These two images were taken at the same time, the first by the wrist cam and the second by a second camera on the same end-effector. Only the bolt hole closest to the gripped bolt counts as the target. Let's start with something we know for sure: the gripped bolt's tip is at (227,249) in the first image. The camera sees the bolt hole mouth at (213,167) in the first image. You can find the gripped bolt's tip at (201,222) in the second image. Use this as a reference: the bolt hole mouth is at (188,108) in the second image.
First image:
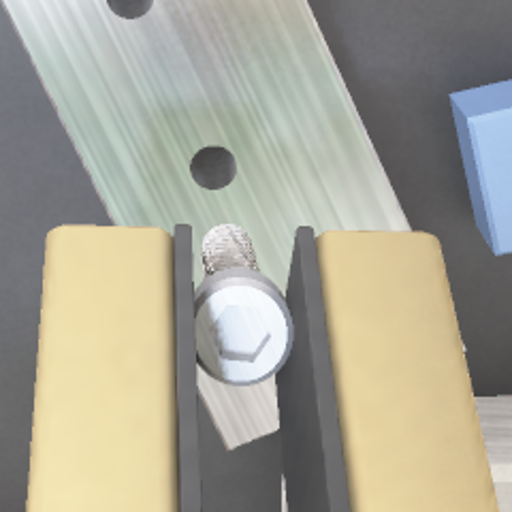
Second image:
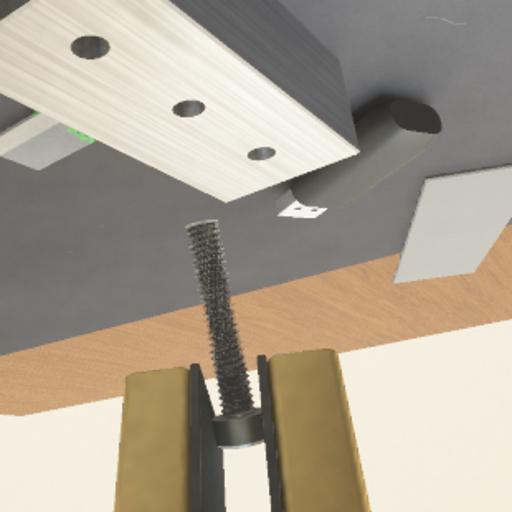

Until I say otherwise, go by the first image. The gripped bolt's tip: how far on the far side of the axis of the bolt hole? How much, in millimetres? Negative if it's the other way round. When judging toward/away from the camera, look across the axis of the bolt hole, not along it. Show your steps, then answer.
The first image: tip at (227,249), bolt hole at (213,167)
The second image: tip at (201,222), bolt hole at (188,108)
Let g be the gap along the axis, d the offset away from the first image's camera, and s the offset to the right in the first image
s ≈ 0.0 mm
In the first image it looks 7.8 mm out along the axis: 0.4 g + 0.92 d = 7.8
In the second image it looks 16.5 mm out along the axis: 0.86 g - 0.49 d + 0.16 s = 16.5
Solving: g = 19.2 mm, d = 0.1 mm
=> 0.1

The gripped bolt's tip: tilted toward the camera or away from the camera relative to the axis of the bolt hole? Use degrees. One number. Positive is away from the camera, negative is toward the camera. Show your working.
Tip at (227,249)
30 mm back along its center line: (239,330)
If it were straight, that would be at (259,440)
The difference has a component of 101.9 px toward the camera
At about 12.41 px/mm, that's 101.9 / 12.41 = 8.2 mm
Its back end leans asin(8.2 / 30) = 16° that way, so its tip points away from the camera
=> 16
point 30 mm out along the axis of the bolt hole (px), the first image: (236,304)
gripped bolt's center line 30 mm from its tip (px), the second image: (243,437)
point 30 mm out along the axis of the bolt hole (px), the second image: (209,294)
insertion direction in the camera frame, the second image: [-0.09, -0.90, 0.43]
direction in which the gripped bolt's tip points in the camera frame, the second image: [-0.19, -0.97, 0.18]
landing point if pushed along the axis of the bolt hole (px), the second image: (188,108)
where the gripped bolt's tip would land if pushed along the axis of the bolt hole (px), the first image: (213,168)

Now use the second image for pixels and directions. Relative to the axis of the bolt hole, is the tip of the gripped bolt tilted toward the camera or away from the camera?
toward

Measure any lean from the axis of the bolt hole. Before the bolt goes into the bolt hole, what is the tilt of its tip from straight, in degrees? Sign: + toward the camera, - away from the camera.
+15°
